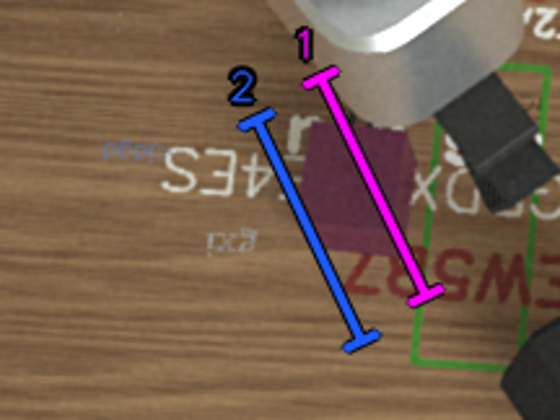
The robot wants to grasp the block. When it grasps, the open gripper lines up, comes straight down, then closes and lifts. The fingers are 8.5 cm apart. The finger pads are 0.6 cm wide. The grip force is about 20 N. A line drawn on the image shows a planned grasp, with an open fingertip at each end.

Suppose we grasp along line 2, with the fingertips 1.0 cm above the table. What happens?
It slips out as the fingers close.
